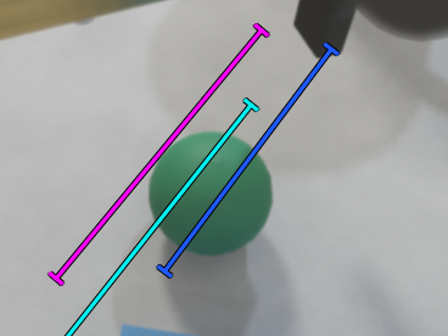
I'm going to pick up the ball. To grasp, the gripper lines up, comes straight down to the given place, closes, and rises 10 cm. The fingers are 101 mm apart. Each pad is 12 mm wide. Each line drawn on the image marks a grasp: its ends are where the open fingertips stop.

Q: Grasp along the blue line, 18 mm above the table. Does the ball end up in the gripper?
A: Yes
